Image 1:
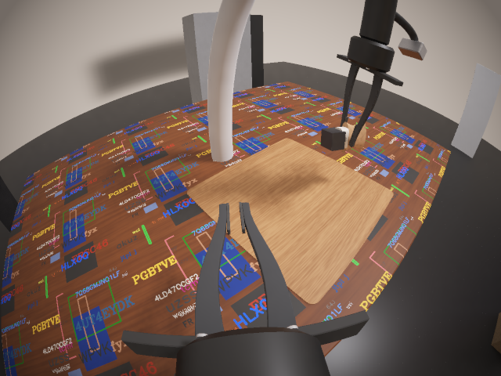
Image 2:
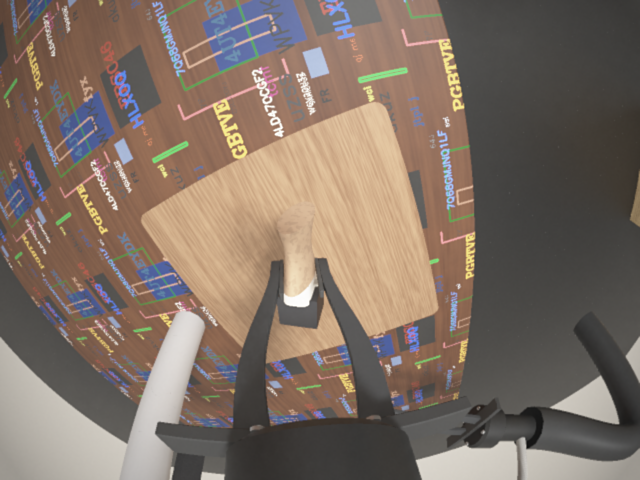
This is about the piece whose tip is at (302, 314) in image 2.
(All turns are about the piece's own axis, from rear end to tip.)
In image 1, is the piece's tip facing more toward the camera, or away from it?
toward

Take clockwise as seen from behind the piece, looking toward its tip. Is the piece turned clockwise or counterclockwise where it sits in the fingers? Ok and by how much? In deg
clockwise, 17°

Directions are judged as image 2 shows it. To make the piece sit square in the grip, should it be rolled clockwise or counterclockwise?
counterclockwise
